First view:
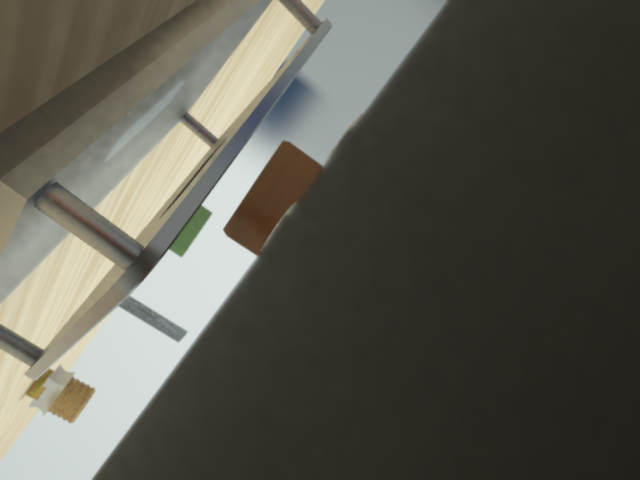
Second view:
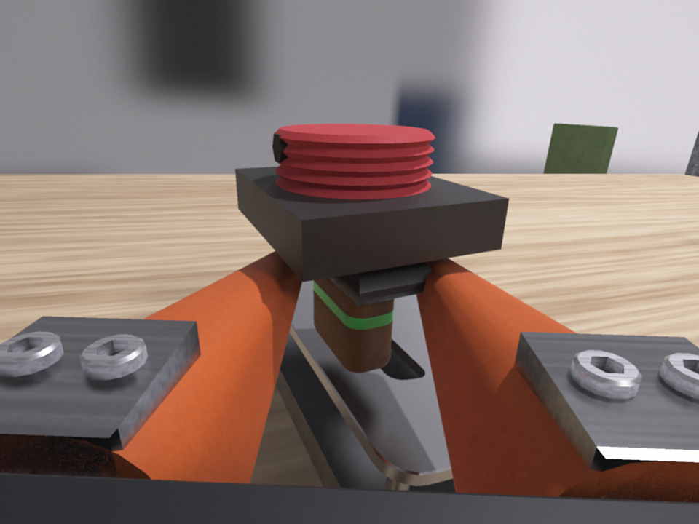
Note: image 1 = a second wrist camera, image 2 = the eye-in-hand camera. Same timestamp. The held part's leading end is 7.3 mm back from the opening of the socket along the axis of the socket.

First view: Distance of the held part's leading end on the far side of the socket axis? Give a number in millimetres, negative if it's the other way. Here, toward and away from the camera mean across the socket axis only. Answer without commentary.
-15.0

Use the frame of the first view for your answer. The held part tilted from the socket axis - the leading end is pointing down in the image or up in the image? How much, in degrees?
down, 6°

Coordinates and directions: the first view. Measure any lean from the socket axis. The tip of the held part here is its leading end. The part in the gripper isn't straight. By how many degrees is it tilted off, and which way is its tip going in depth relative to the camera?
7°, tip away from the camera

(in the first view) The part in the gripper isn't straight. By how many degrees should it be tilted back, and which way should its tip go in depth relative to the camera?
7°, tip toward the camera

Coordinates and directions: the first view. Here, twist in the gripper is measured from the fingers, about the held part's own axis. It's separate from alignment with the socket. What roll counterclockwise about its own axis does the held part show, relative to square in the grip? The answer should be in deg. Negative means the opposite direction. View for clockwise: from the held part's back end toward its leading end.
27

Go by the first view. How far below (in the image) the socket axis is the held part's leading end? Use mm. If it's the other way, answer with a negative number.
-7.9

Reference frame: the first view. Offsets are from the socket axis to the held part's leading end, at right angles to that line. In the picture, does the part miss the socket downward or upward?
It misses upward in the picture.
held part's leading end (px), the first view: (254, 182)
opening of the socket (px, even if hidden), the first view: (204, 184)
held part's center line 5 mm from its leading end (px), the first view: (272, 195)
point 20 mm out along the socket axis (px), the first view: (264, 233)
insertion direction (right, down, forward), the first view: [-0.72, -0.62, -0.30]
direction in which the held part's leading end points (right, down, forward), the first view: [-0.81, -0.56, -0.19]
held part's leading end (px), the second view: (349, 342)
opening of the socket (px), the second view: (386, 352)
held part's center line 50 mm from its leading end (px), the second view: (353, 156)
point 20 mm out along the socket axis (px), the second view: (398, 292)
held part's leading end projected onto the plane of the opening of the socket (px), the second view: (345, 366)
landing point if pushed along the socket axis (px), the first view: (229, 161)

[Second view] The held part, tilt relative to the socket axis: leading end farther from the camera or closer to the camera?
farther

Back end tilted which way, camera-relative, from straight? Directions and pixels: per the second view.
Toward the camera.
